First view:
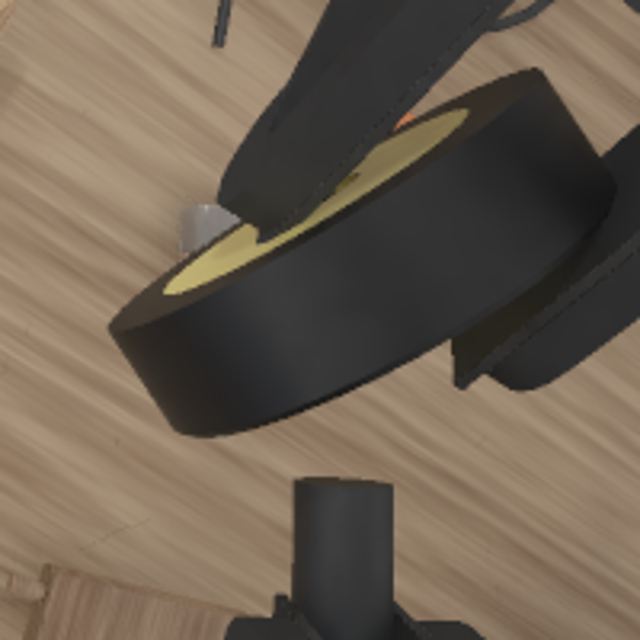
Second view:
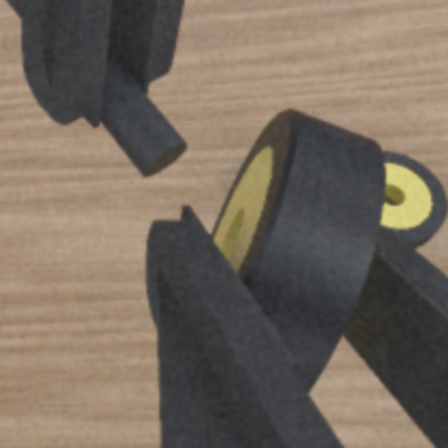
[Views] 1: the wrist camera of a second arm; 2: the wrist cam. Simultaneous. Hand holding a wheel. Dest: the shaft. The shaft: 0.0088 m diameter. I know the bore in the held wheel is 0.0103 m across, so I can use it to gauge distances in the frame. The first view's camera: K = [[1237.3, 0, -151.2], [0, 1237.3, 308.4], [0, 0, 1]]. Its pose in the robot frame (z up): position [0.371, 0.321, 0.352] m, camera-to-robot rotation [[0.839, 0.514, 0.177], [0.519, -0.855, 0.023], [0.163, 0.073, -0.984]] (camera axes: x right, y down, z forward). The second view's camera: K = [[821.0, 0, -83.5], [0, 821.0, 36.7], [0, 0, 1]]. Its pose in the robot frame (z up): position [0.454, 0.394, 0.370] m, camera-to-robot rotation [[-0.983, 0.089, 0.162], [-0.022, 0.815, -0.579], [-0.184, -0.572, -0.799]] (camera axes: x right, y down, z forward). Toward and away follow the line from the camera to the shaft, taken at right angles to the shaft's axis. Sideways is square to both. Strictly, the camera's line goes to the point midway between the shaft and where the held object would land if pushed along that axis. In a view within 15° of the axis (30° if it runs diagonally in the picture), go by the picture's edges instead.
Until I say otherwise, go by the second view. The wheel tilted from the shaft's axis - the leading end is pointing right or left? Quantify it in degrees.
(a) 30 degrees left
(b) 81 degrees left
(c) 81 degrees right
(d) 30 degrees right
a
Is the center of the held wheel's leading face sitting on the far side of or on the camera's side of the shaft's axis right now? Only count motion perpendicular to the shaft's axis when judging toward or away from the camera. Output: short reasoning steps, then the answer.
The second view: leading end at (229, 241), shaft at (165, 160)
The first view: leading end at (380, 313), shaft at (342, 482)
Let g be the gap along the axis, d the offset away from the second view's camera, and s the offset to the right in the second view
s ≈ -0.1 mm
In the second view it looks 14.3 mm out along the axis: 0.97 g + 0.24 d = 14.3
In the first view it looks 3.0 mm across the axis (right is positive): -0.77 d - 0.64 s = 3.0
Solving: g = 15.7 mm, d = -3.8 mm
Final answer: Camera's side
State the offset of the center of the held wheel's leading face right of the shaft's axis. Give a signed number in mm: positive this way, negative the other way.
-0.1
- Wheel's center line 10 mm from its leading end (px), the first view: (319, 221)
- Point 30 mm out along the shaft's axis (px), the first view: (345, 161)
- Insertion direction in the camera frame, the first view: [-0.02, 1.00, -0.02]
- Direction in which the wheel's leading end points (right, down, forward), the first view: [0.55, 0.84, -0.01]
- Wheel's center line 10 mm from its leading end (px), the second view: (299, 271)
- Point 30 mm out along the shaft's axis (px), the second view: (301, 329)
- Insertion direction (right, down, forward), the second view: [-0.48, -0.71, 0.51]
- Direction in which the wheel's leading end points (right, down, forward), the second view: [-0.89, -0.37, 0.26]
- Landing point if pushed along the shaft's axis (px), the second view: (161, 155)
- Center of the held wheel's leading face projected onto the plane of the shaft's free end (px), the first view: (378, 487)
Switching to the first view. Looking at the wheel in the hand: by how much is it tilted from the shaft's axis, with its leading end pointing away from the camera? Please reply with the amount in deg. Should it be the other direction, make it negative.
15
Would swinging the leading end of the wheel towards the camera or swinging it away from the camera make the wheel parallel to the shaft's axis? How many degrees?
15 degrees towards
